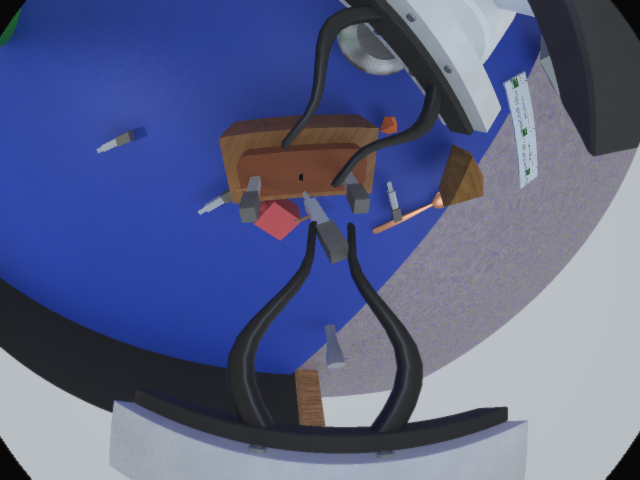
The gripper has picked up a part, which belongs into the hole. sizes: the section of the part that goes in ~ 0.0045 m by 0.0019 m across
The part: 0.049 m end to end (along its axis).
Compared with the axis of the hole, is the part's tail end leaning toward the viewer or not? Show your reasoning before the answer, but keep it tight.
Tip at (304, 194)
30 mm back along its center line: (323, 226)
If it were straight, that would be at (309, 226)
The difference has a component of 3.6 px away from the viewer
At about 1.69 px/mm, that's 3.6 / 1.69 = 2.1 mm
Its tail end leans asin(2.1 / 30) = 4° that way, so its tip points toward the viewer
Answer: No
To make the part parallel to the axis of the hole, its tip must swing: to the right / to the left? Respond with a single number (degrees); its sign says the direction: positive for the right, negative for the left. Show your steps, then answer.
Tip at (304, 194)
30 mm back along its center line: (323, 226)
If it were straight, that would be at (309, 226)
The difference has a component of 14.6 px to the right
At about 2.15 px/mm, that's 14.6 / 2.15 = 6.8 mm
Its tail end leans asin(6.8 / 30) = 13° that way, so its tip points to the left
Answer: 13
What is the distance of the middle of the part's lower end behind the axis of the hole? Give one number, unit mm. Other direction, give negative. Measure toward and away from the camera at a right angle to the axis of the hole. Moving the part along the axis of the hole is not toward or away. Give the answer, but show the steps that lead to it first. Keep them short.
Tip at (304, 194), hole at (301, 177)
Gap along the axis ≈ 19.8 mm
Pushed straight in, it lands at (302, 178)
Its miss has a component of 1.8 px away from the viewer
Scale that way ≈ 1.4 px/mm
Offset = 1.8 / 1.4 = 1.3 mm
Answer: 1.3
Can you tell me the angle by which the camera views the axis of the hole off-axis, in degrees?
26
